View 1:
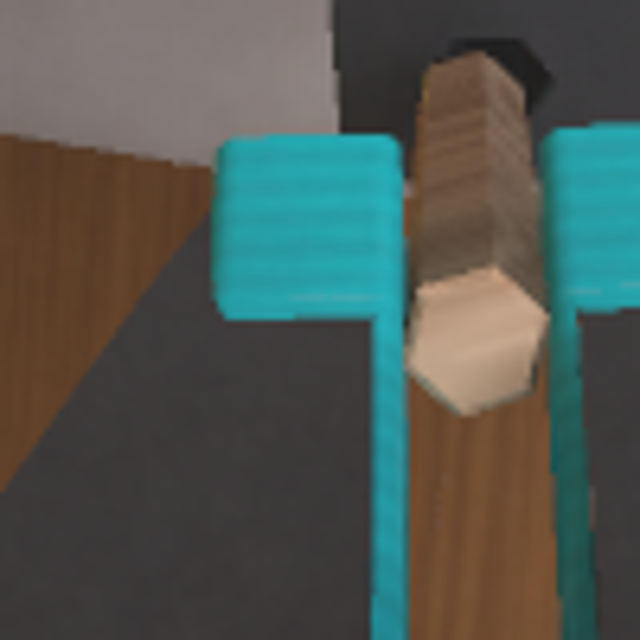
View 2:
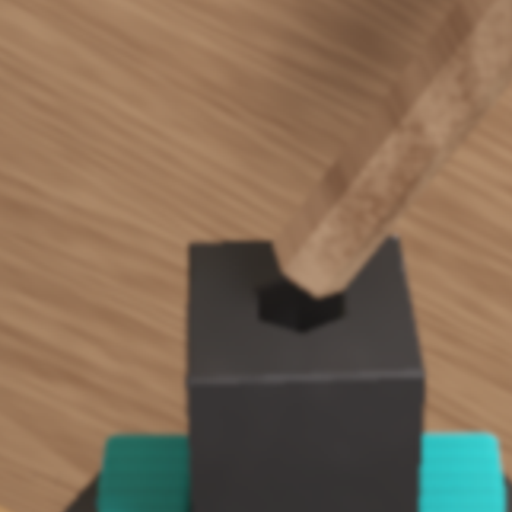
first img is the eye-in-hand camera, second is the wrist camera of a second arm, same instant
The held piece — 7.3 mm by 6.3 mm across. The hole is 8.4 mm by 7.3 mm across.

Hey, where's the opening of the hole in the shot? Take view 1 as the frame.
[489, 83]

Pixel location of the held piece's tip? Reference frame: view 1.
[469, 103]

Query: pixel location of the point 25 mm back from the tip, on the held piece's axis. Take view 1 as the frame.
[471, 179]

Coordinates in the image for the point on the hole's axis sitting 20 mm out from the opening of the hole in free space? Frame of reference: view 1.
[478, 305]

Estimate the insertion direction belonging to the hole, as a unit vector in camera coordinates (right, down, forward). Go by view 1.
[0.03, -0.61, 0.80]

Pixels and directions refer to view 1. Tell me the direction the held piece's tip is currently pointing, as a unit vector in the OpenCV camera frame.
[-0.01, -0.08, 1.00]

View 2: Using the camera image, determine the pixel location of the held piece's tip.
[304, 269]

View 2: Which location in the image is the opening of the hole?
[299, 301]

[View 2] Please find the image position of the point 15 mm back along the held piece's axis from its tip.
[405, 142]

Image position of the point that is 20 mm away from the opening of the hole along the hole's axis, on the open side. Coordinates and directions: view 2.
[298, 92]

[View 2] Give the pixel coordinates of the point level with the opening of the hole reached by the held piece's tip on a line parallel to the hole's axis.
[304, 293]

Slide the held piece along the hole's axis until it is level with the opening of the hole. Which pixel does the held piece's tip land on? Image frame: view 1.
[470, 77]

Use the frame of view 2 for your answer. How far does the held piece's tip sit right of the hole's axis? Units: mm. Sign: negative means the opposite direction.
0.4

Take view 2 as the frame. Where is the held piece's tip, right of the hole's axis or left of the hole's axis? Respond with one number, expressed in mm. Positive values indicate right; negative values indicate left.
0.4

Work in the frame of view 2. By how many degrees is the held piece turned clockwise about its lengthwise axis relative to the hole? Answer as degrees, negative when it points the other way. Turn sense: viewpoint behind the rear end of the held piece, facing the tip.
-15

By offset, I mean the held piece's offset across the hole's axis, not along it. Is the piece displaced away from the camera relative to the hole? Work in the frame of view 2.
Yes

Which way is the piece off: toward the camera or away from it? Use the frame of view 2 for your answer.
Away from the camera, 1.2 mm.

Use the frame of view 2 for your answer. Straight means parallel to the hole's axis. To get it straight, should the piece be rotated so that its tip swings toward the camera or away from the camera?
Toward the camera

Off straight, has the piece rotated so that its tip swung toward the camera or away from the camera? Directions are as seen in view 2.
Away from the camera
